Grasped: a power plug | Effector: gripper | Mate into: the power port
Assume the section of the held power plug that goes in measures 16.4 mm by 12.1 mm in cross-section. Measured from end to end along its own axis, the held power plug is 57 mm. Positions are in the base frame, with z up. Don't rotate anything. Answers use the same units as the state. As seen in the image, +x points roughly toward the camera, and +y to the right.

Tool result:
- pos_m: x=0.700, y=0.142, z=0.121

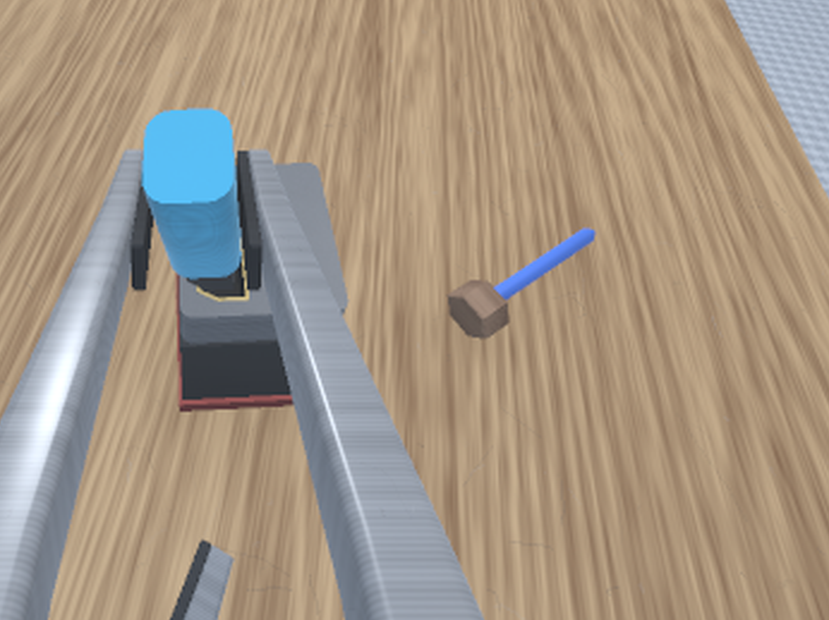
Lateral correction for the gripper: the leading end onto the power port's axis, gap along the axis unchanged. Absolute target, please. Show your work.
Now at x=0.700, y=0.142, z=0.121
Move by x=-0.002, y=0.003, z=0.000
x: 0.700 - 0.002 = 0.698
y: 0.142 + 0.003 = 0.145
z: 0.121 + 0.000 = 0.121
Final answer: x=0.698, y=0.145, z=0.121
